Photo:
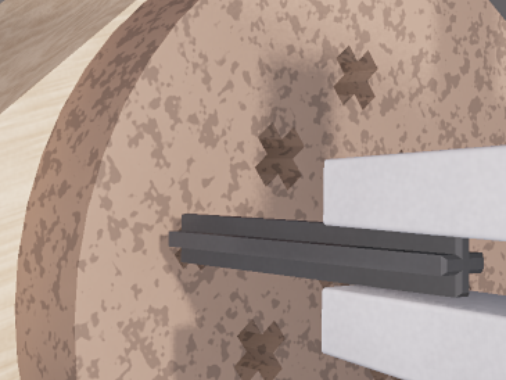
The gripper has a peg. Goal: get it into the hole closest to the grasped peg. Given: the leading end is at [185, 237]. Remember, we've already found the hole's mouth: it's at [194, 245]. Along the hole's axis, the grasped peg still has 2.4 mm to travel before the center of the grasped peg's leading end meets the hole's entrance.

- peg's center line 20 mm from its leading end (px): [278, 246]
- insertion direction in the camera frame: [-0.54, 0.00, 0.84]
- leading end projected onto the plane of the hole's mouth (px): [175, 236]
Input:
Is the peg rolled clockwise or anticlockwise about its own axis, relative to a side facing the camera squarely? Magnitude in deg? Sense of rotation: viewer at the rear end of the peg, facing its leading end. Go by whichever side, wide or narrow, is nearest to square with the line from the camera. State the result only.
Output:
6.3 degrees anticlockwise
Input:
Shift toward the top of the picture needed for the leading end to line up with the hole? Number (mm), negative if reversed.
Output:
-1.0
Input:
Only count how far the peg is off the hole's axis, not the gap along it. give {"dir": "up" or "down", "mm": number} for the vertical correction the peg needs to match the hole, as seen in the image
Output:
{"dir": "down", "mm": 1.0}
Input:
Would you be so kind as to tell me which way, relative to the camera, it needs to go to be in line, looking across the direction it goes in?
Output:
Away from the camera
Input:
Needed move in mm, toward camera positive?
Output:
-4.1 mm
